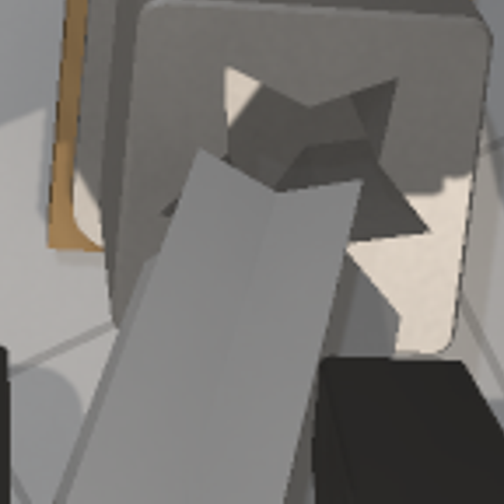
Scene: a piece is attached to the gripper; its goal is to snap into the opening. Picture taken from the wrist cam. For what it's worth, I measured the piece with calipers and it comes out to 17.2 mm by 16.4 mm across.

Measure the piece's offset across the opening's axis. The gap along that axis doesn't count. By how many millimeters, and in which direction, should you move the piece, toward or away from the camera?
1.3 mm toward the camera
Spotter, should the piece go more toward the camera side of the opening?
Yes
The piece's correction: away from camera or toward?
Toward the camera.
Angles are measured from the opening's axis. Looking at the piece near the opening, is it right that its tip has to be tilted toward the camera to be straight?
No
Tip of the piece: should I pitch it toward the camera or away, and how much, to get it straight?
Away, 5°
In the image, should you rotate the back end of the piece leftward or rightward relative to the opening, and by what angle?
Rightward, 20°
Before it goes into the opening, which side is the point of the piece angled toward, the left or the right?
It's angled toward the right.
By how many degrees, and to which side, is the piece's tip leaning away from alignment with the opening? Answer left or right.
20 degrees, right
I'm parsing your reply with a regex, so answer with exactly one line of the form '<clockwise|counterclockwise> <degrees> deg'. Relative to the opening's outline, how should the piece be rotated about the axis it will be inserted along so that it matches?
clockwise 2 deg
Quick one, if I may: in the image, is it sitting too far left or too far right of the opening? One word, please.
left
